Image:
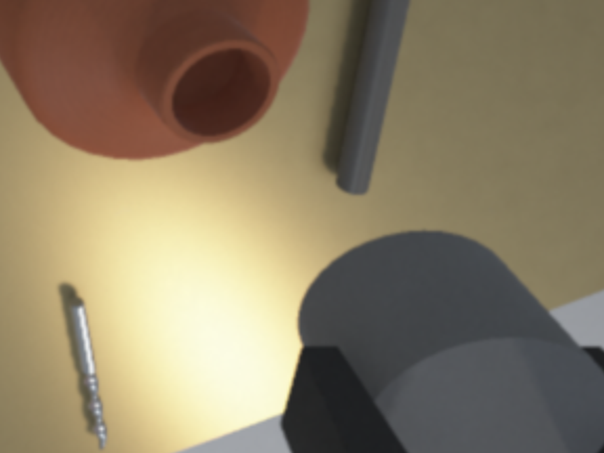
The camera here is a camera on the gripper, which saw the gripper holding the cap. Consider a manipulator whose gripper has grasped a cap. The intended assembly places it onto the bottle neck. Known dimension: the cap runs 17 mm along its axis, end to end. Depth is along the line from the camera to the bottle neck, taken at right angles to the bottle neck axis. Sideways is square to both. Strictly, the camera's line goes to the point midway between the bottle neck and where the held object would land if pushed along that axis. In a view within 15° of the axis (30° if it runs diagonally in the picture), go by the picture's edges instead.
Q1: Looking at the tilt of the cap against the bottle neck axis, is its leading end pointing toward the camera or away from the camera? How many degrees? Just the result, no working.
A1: away, 8°

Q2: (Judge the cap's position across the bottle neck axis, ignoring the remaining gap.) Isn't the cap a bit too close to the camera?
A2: No

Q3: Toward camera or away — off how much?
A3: 10 mm away from the camera.

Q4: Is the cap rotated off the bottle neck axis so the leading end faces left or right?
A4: right

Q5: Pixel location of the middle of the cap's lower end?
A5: (402, 310)

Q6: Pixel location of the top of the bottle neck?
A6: (221, 93)

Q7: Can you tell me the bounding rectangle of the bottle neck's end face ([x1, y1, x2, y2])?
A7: [161, 38, 281, 145]

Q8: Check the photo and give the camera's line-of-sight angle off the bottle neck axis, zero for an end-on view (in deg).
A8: 45°

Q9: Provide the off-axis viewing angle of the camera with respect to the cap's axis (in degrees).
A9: 50°

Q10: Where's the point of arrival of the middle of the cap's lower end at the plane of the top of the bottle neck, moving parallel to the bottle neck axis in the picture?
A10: (242, 138)

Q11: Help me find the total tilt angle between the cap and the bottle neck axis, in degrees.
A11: 10°
